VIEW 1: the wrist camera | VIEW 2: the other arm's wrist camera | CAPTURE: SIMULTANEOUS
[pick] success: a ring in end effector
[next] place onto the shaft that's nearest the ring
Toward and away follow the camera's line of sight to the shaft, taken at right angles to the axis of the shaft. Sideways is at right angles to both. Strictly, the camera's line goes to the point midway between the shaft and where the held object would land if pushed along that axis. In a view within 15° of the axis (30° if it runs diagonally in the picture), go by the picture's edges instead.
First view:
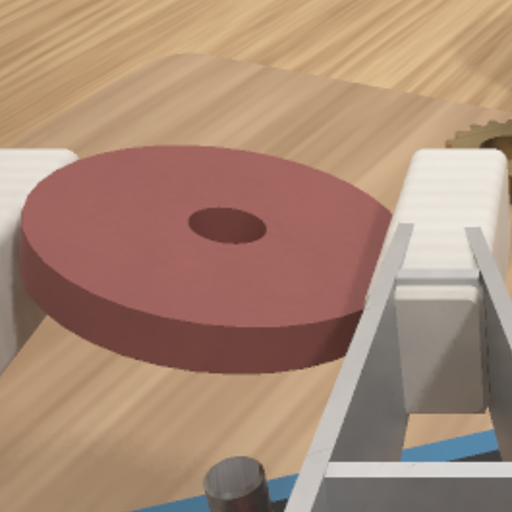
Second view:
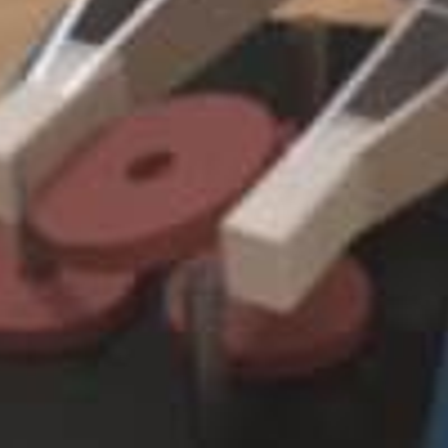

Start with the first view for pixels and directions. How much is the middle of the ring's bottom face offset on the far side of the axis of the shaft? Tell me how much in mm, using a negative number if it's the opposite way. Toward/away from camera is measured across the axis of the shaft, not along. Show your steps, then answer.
The first view: lower end at (221, 270), shaft at (233, 474)
The second view: lower end at (163, 195), shaft at (201, 276)
Let g be the gap along the axis, d the offset away from the first view's camera, and s the offset to the right in the first view
s ≈ 3.2 mm
In the first view it looks 20.0 mm out along the axis: 0.73 g + 0.68 d - 0.01 s = 20.0
In the second view it looks 11.8 mm out along the axis: 0.82 g - 0.56 d + 0.12 s = 11.8
Solving: g = 19.6 mm, d = 8.4 mm
Answer: 8.4

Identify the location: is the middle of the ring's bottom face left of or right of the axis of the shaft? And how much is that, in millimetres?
3.2 mm right

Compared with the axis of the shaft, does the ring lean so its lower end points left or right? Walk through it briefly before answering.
Lower end at (221, 270)
10 mm back along its center line: (234, 182)
If it were straight, that would be at (203, 185)
The difference has a component of 31.0 px right
At about 10.83 px/mm, that's 31.0 / 10.83 = 2.9 mm
Its back end leans asin(2.9 / 10) = 17° that way, so its lower end points left
Answer: left

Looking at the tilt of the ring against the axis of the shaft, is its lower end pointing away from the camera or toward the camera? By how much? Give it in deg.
2 degrees toward
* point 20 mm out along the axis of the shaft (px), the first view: (197, 321)
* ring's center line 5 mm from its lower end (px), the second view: (151, 167)
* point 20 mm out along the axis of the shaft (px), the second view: (195, 163)
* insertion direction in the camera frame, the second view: [0.01, 0.88, 0.47]
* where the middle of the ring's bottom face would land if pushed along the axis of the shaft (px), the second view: (170, 308)
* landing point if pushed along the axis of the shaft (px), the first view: (252, 415)

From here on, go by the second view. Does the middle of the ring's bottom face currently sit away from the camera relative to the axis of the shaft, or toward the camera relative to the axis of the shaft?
toward

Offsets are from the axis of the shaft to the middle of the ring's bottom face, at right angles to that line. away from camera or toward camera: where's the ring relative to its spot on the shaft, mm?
toward camera, 7.5 mm
